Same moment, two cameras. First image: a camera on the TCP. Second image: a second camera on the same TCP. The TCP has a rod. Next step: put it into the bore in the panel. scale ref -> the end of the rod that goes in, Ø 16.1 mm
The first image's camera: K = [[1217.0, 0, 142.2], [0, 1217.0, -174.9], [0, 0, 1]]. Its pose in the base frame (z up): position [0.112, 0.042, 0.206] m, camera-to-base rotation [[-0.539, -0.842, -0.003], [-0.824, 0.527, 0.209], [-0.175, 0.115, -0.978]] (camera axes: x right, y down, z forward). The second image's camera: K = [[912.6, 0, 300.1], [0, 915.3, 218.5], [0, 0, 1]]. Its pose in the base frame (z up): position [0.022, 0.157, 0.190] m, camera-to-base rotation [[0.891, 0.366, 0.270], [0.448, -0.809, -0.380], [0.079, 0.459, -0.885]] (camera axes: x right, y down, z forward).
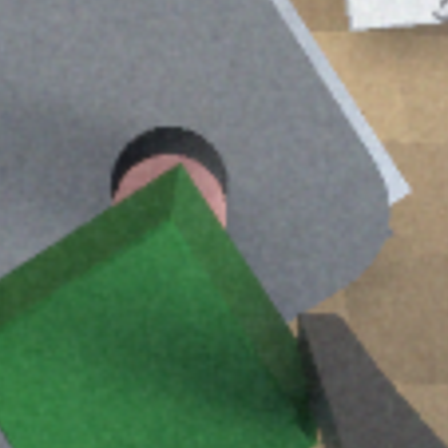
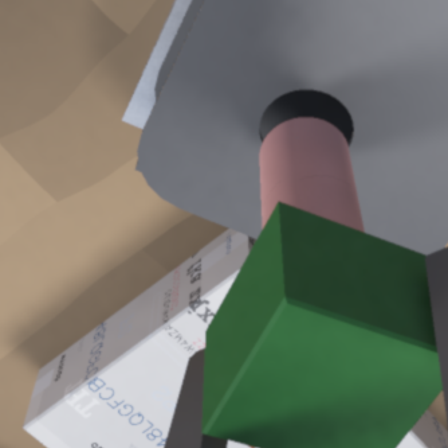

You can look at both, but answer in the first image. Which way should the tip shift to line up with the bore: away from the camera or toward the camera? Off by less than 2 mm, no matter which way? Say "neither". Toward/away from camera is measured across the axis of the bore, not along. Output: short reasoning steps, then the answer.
The first image: tip at (170, 208), bore at (169, 184)
The second image: tip at (304, 153), bore at (306, 130)
Let g be the gap along the axis, d the offset away from the first image's camera, and s the offset to the right in the first image
s ≈ -0.1 mm
In the first image it looks 3.2 mm out along the axis: 0.29 g + 0.96 d = 3.2
In the second image it looks 4.0 mm out along the axis: 0.54 g - 0.69 d + 0.48 s = 4.0
Solving: g = 8.5 mm, d = 0.8 mm
So: neither
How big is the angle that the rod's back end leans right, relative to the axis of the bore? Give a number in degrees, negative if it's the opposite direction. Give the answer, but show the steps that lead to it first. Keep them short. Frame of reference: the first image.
Tip at (170, 208)
50 mm back along its center line: (141, 359)
If it were straight, that would be at (181, 362)
The difference has a component of 39.9 px left
At about 9.68 px/mm, that's 39.9 / 9.68 = 4.1 mm
Its back end leans asin(4.1 / 50) = 5° that way, so its tip points right
So: -5
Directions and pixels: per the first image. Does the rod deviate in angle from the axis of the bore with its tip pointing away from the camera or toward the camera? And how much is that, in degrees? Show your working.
If it were straight, the rod would be seen about 18° from end-on
It's seen about 18° from end-on
Its back end leans 18 - 18 = 0°
So: 0 deg
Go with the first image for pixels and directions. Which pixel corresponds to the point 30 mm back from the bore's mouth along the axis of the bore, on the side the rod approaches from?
(174, 255)
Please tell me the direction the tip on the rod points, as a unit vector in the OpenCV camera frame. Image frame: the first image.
[0.08, 0.00, 1.00]
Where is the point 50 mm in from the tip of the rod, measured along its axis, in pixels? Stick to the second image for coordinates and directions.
(326, 347)
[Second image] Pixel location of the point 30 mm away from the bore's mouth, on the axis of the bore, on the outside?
(304, 231)
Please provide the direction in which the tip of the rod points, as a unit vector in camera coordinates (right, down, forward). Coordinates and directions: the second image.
[-0.06, -0.59, 0.81]
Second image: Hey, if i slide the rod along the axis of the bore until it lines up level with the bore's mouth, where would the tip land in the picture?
(304, 127)
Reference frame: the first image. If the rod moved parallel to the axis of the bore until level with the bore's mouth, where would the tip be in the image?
(169, 190)
